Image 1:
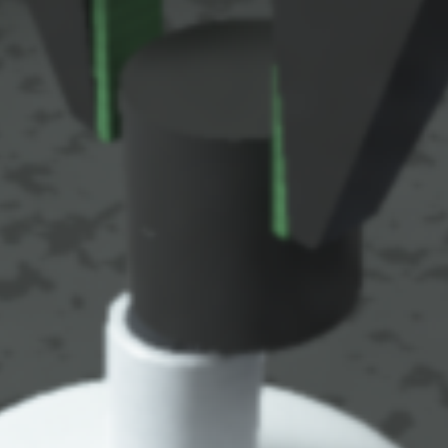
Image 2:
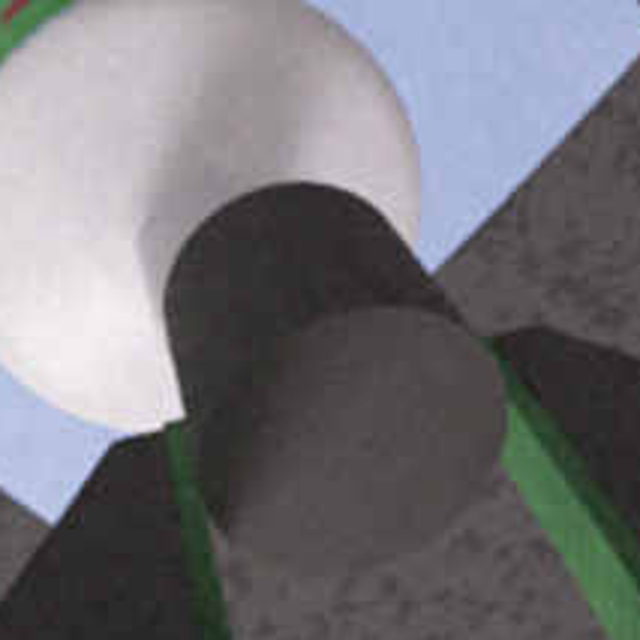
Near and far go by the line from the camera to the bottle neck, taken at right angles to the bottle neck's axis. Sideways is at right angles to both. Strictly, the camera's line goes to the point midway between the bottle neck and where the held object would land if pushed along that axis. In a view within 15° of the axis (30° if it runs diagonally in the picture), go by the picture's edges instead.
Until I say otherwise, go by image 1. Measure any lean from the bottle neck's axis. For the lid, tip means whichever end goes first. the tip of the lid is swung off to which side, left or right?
right
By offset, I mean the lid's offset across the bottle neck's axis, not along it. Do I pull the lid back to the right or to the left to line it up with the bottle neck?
left
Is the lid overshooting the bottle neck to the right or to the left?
right
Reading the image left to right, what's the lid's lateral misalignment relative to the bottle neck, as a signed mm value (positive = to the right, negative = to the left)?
+4.1 mm
